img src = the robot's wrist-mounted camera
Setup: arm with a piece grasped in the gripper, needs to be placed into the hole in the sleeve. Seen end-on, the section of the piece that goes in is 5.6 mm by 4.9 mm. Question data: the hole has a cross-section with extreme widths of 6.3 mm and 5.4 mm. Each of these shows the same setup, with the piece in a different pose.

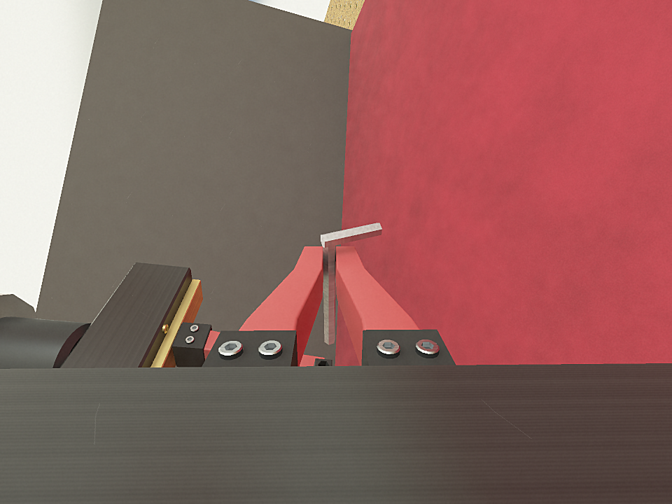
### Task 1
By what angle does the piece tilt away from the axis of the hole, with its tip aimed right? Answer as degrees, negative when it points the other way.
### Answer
+9

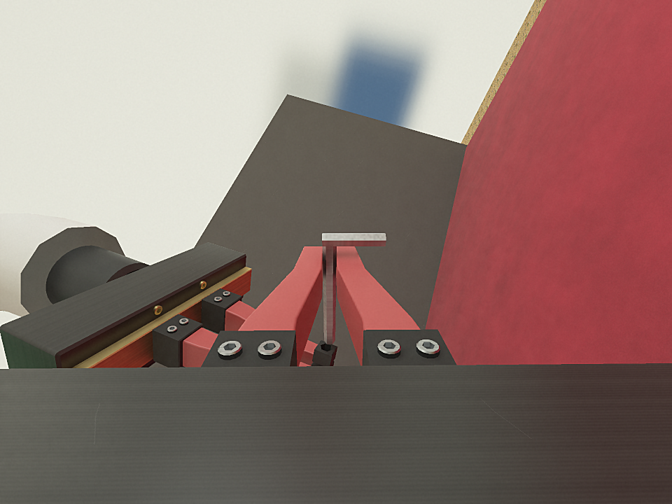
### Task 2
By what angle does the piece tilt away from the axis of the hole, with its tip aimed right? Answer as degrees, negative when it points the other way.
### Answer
+8
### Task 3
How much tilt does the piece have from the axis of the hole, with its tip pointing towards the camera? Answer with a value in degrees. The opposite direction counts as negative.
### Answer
-16

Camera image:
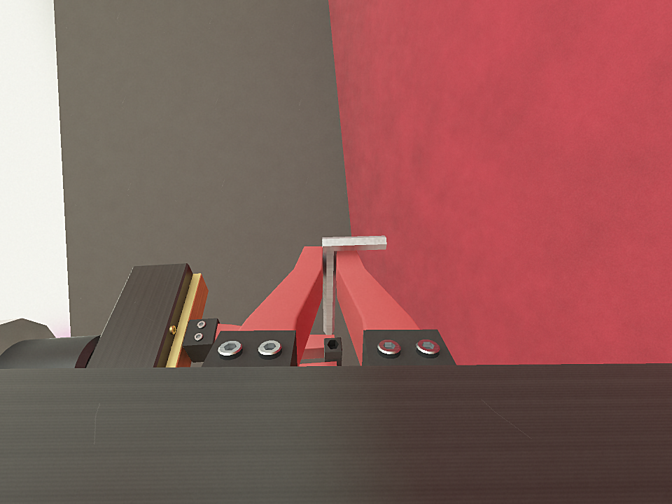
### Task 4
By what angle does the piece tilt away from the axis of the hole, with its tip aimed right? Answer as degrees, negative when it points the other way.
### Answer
0
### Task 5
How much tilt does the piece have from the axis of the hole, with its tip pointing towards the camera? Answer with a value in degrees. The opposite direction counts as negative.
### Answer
0

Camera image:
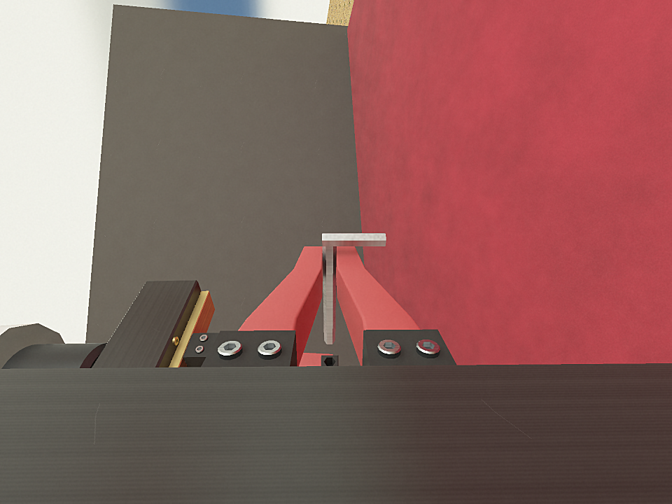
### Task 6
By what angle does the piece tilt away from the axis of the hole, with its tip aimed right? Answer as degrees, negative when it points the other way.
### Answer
0
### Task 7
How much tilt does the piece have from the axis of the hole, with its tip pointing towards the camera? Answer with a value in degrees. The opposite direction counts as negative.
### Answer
0
